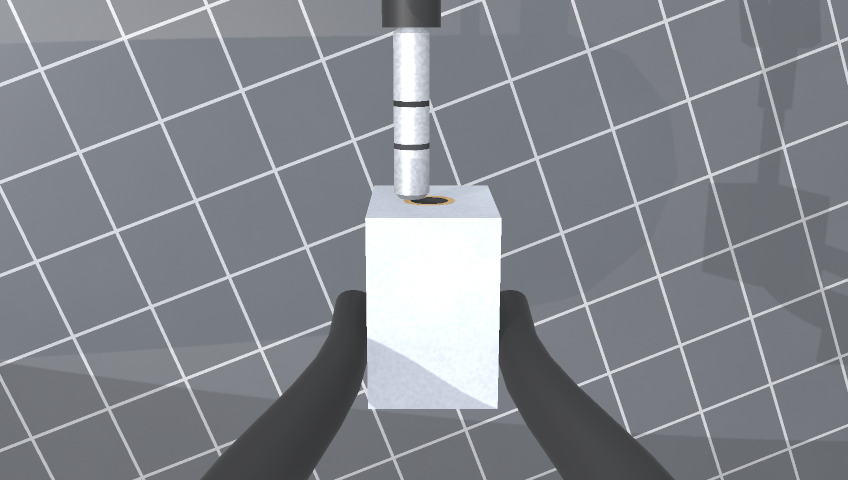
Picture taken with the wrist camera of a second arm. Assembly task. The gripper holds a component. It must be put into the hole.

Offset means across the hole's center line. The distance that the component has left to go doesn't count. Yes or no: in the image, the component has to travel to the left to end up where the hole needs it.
No

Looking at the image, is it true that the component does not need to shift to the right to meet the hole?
No

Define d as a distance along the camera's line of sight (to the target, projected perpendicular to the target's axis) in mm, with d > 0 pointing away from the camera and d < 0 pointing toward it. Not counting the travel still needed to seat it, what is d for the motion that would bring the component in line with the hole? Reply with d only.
3.8

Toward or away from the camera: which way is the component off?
Toward the camera

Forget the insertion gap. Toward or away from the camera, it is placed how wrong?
Too much toward the camera
